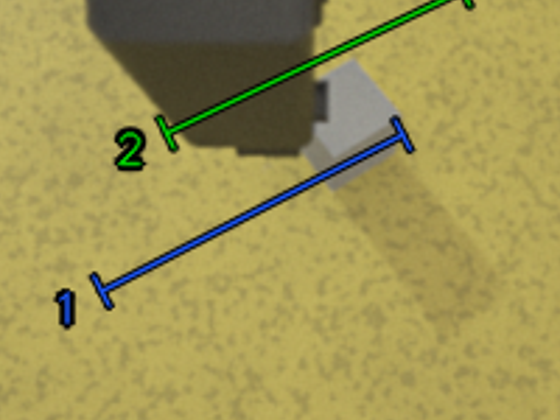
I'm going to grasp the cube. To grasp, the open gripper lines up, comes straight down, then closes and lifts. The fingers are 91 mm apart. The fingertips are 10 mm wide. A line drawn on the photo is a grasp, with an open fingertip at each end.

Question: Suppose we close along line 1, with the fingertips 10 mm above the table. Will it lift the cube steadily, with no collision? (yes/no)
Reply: no
